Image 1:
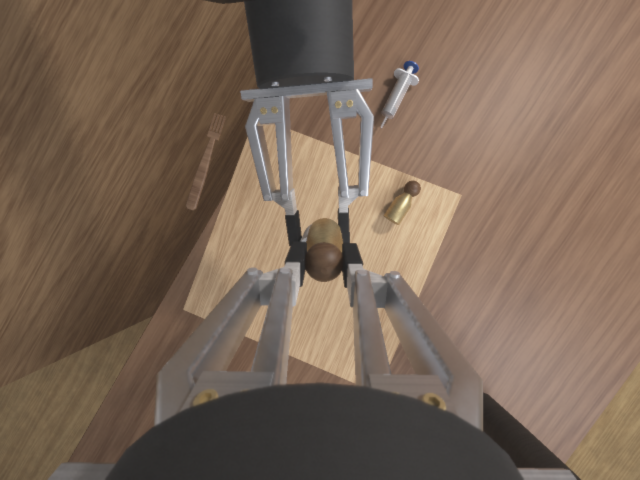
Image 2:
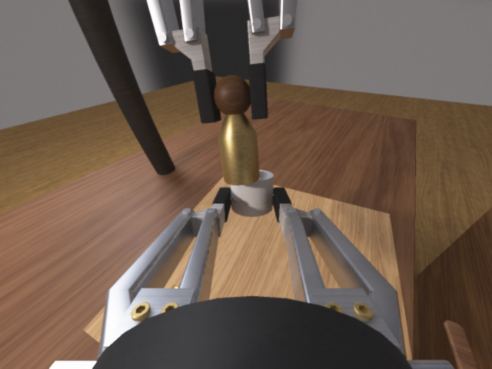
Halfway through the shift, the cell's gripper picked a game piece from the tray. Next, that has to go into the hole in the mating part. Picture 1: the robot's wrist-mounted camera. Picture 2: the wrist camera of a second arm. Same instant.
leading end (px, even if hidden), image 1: (324, 233)
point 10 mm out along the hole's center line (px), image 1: (316, 259)
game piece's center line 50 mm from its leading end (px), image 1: (324, 258)
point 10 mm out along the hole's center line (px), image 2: (252, 162)
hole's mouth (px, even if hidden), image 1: (318, 253)
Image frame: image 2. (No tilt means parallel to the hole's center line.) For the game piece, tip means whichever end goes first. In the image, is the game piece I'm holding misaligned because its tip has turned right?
Yes
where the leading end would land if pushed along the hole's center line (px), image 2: (242, 181)
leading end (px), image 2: (242, 178)
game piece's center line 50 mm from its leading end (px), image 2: (233, 104)
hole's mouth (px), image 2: (252, 174)
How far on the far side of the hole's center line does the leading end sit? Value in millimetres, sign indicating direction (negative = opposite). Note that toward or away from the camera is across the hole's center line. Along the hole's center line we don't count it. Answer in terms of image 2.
-19
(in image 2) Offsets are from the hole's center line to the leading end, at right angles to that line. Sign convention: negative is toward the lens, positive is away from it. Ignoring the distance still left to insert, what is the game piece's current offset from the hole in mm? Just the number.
-19
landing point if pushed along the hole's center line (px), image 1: (325, 232)
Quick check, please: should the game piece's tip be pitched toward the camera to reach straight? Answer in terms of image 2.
Yes
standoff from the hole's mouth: 2 mm
